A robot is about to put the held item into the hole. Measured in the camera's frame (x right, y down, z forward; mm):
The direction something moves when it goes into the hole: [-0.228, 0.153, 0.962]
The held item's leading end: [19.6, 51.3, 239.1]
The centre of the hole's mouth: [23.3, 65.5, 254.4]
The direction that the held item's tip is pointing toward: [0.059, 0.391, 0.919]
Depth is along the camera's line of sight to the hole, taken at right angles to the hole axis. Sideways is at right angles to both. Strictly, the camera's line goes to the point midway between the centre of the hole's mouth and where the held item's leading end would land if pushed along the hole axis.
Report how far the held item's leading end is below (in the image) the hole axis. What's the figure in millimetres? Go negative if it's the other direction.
-9.5

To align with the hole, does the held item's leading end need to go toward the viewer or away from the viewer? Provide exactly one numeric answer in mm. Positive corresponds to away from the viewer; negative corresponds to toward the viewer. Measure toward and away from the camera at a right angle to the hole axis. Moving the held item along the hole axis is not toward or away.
10.1

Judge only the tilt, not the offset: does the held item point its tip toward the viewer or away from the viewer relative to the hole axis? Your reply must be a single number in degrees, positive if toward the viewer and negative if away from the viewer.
-19.4

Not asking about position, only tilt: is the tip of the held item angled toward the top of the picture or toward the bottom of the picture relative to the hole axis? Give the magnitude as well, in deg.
9.8 degrees down
